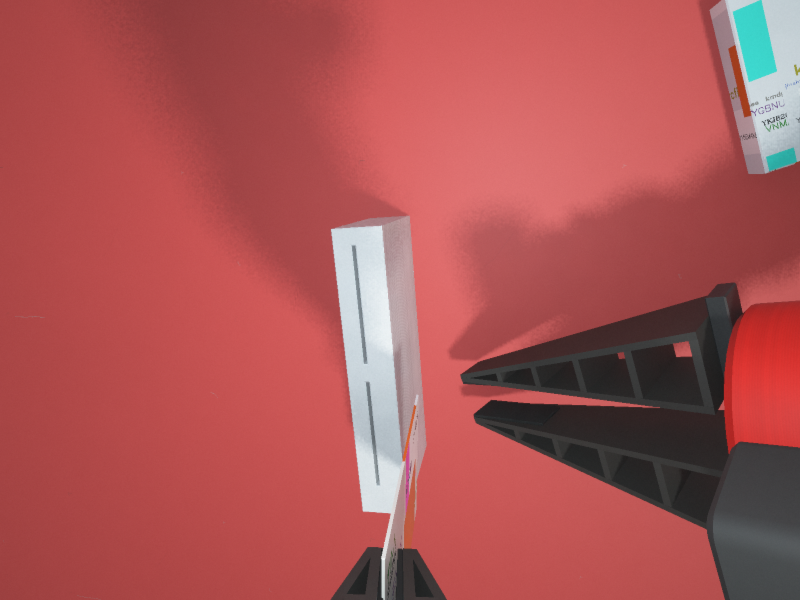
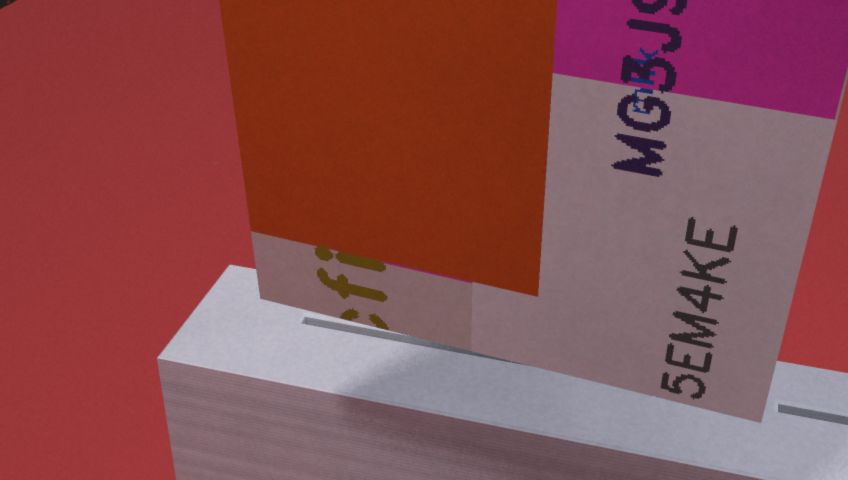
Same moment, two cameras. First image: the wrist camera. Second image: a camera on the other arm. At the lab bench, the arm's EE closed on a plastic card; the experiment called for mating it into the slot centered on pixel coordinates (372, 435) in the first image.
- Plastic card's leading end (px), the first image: (416, 453)
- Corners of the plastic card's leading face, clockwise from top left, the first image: (416, 397), (418, 397), (416, 505), (414, 505)
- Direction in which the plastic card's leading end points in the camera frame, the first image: [0.13, -0.24, 0.96]
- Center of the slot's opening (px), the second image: (495, 352)
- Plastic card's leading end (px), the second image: (494, 355)
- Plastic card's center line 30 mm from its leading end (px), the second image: (503, 102)
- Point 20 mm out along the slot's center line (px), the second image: (502, 226)
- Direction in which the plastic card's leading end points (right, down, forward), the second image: [0.01, 0.80, 0.61]
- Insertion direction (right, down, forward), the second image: [-0.01, 0.84, 0.54]
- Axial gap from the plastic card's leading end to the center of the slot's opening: 20.2 mm
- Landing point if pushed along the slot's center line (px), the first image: (423, 428)
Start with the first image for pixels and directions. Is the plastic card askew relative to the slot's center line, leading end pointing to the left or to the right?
Left
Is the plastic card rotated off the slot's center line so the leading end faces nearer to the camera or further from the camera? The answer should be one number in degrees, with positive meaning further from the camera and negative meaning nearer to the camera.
+2
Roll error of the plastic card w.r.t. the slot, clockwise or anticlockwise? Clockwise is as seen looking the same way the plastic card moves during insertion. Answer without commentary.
Clockwise
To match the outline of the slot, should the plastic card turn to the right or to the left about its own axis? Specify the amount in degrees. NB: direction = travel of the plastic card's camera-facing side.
Left, 5 deg
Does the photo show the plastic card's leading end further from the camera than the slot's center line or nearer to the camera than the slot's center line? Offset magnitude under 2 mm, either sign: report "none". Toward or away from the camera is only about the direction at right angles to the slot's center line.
Nearer
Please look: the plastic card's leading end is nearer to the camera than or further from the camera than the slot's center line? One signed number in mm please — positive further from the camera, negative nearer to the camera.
-14.6
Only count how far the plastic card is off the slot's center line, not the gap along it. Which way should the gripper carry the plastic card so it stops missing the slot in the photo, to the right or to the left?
It should carry it to the left.
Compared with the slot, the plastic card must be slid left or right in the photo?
Left
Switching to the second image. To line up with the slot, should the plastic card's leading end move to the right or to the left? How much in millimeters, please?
Right, 0.1 mm
